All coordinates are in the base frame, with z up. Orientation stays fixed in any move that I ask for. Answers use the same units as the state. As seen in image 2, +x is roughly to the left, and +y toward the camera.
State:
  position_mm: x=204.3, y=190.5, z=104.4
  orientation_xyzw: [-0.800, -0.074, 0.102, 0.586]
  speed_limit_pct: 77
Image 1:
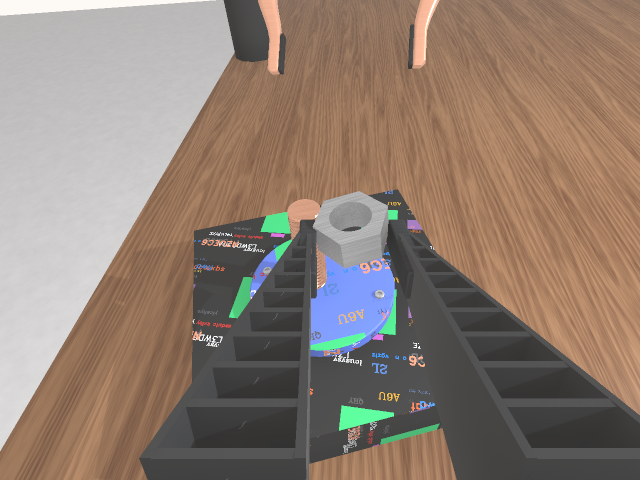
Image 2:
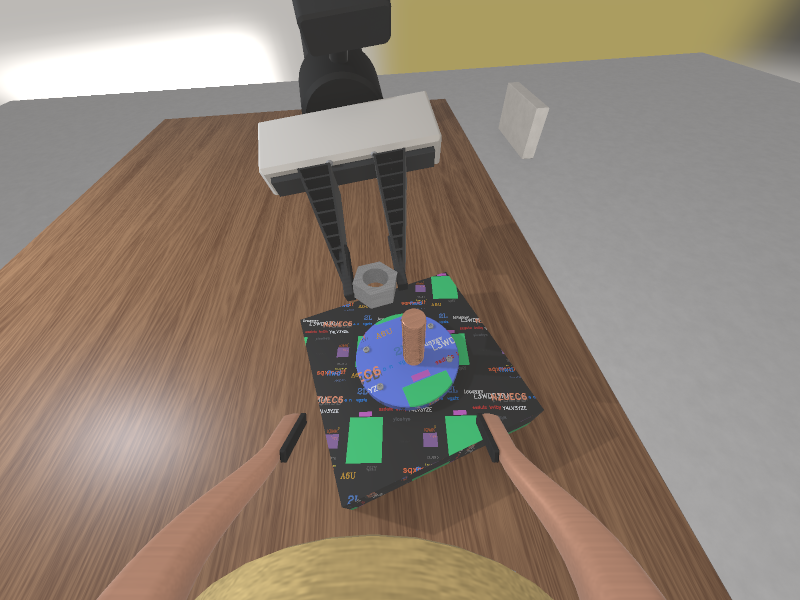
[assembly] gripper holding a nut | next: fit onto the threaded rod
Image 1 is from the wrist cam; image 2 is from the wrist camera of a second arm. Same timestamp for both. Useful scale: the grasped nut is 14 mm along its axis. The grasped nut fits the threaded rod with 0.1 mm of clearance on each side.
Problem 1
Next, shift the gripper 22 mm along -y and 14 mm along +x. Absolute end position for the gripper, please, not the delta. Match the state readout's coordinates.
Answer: x=218.3, y=168.5, z=104.4

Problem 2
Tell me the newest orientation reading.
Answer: [-0.800, -0.074, 0.102, 0.586]
